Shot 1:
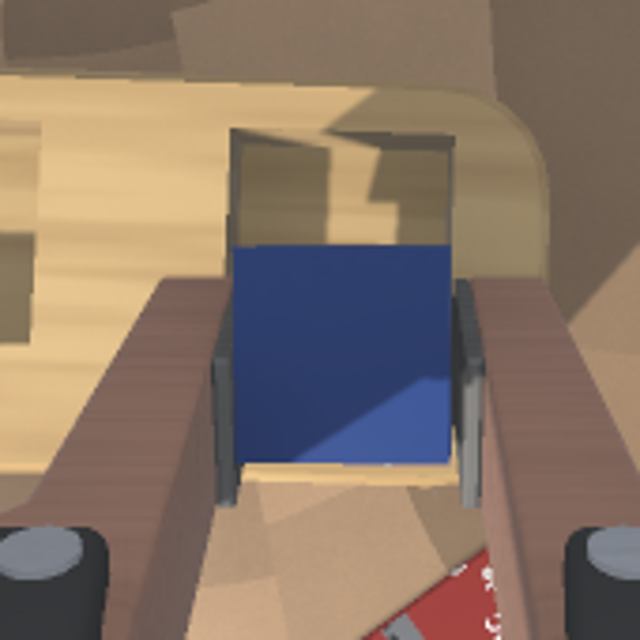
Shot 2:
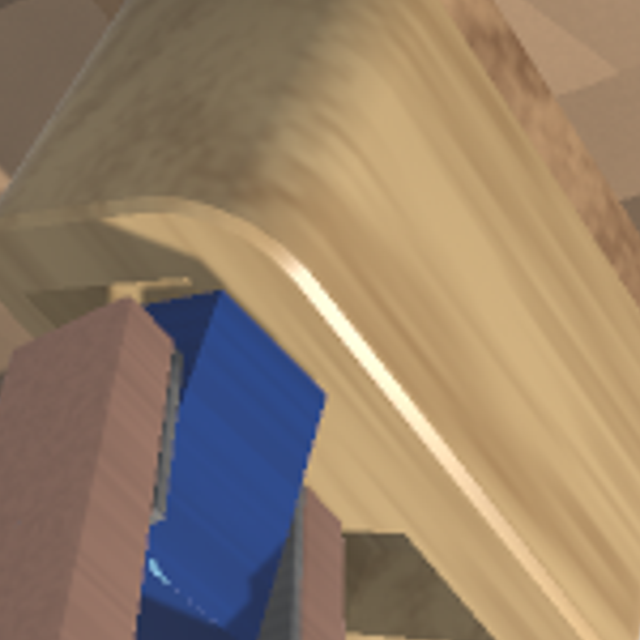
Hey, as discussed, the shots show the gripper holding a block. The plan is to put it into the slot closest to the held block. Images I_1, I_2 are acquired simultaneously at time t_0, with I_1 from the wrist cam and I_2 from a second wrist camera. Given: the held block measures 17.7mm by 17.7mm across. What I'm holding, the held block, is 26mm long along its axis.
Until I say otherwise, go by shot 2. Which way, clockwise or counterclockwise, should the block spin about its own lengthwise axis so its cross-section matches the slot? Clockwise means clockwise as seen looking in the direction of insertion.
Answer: clockwise
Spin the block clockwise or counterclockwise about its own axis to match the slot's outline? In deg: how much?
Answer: 2° clockwise
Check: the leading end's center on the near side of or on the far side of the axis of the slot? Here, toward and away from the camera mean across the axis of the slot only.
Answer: near side
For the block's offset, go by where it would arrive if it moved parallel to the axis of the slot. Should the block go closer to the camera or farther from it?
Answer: Farther
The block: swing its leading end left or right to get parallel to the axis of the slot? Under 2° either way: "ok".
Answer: right
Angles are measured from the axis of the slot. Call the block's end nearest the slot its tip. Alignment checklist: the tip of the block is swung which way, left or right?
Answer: left
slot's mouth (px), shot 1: [338, 242]
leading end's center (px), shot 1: [365, 331]
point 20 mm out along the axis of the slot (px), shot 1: [331, 224]
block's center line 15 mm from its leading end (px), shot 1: [352, 343]
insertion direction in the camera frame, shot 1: [0.00, 0.06, 1.00]
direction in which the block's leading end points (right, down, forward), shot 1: [0.07, -0.02, 1.00]
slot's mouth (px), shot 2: [165, 358]
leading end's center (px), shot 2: [206, 355]
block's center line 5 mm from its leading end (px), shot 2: [190, 398]
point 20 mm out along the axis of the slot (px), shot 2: [80, 525]
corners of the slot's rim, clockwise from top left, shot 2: [22, 292], [187, 278], [312, 425], [147, 426]
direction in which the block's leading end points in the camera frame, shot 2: [0.27, -0.72, 0.63]
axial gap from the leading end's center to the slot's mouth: 2 mm
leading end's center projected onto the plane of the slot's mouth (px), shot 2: [215, 335]
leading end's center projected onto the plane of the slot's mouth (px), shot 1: [365, 332]
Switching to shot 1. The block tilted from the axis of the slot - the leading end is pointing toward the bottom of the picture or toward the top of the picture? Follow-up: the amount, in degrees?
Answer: 5° up
